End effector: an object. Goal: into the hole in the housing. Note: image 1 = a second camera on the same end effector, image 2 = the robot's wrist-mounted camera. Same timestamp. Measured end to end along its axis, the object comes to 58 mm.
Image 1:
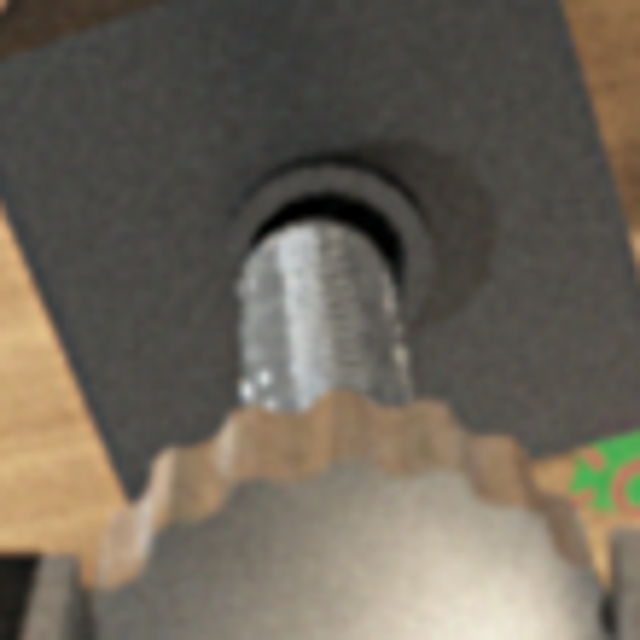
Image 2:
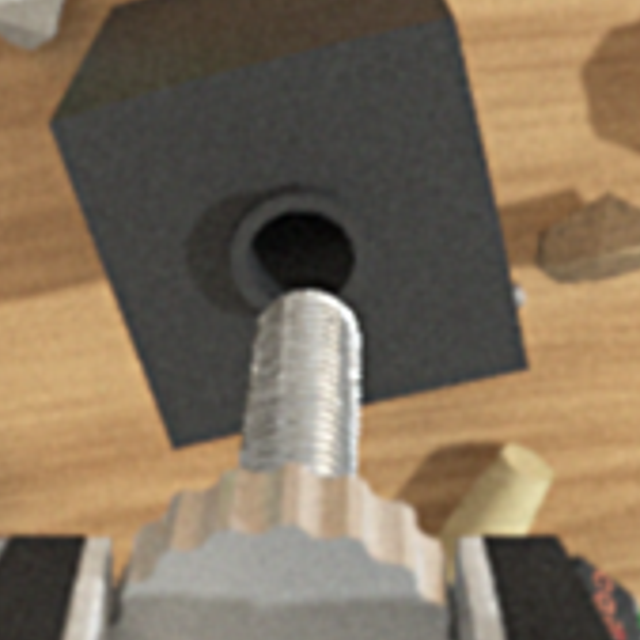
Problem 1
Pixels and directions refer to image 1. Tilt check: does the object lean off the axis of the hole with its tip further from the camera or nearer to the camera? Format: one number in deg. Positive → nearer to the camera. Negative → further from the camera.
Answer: 0
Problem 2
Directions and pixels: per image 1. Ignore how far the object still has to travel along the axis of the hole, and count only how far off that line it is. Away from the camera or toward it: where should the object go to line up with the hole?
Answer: Away from it
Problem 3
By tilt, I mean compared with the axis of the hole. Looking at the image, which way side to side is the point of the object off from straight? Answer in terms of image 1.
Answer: Left
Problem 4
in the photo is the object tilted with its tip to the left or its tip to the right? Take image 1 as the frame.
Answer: left
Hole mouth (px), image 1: [327, 265]
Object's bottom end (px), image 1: [315, 291]
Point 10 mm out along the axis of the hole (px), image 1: [326, 310]
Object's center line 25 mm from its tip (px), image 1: [327, 430]
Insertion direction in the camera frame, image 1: [0.00, -0.55, 0.84]
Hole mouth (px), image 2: [301, 259]
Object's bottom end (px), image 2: [307, 334]
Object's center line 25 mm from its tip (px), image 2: [298, 448]
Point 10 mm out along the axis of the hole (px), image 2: [302, 293]
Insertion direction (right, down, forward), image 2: [0.00, -0.65, 0.76]
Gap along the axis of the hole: 14.3 mm
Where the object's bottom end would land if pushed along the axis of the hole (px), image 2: [305, 283]
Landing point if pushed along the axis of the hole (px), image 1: [319, 228]
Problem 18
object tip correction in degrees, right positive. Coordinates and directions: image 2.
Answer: -3
